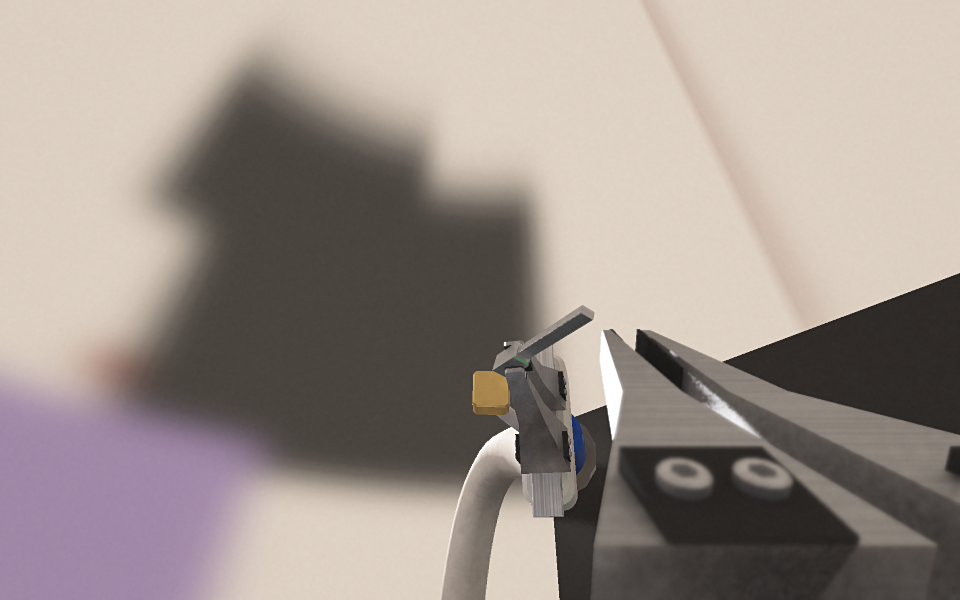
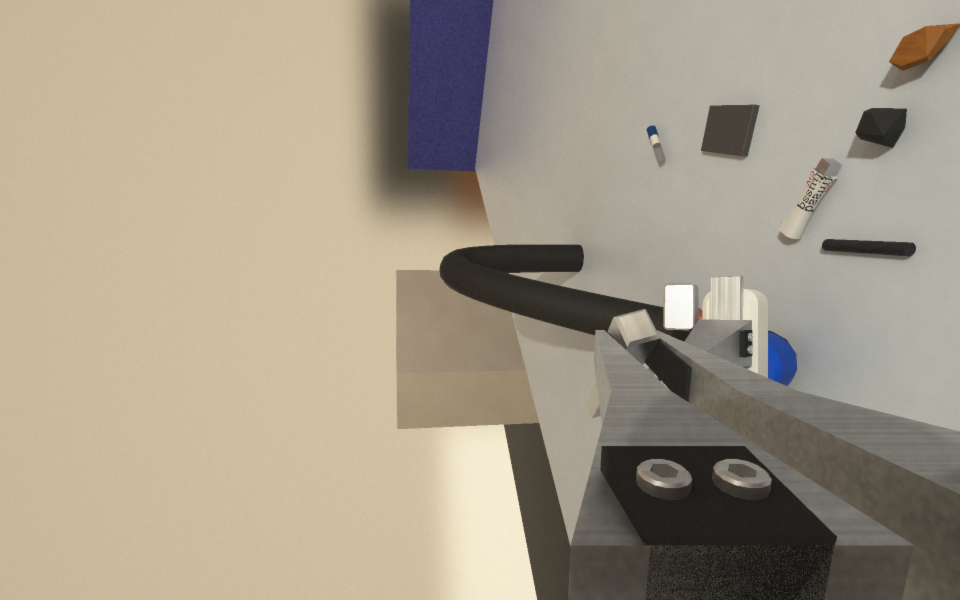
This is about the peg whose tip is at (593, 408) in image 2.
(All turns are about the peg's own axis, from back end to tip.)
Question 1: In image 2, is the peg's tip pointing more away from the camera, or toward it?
Away
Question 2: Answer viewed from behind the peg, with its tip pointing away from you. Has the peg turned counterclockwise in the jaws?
Yes
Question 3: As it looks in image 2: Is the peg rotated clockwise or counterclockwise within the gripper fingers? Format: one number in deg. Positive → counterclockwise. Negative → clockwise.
15
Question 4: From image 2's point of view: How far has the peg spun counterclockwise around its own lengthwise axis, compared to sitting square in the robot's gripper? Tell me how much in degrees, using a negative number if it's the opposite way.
15
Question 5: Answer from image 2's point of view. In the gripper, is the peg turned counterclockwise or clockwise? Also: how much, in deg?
Counterclockwise, 15 deg
